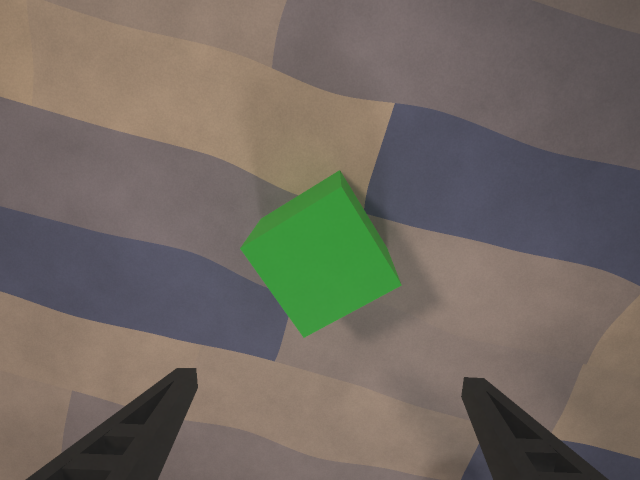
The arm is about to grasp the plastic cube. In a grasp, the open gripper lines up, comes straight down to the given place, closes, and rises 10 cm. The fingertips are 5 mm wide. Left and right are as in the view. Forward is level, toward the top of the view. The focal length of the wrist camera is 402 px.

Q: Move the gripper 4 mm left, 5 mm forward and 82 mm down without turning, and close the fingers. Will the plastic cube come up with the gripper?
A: Yes

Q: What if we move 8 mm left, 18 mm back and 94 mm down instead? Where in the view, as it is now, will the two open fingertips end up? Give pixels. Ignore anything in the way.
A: (247, 286) and (380, 290)

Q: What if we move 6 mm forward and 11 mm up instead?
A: (176, 386) and (482, 396)

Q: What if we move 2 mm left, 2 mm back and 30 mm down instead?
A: (222, 324) and (425, 330)

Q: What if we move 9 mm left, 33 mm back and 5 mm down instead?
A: (181, 466) and (409, 475)
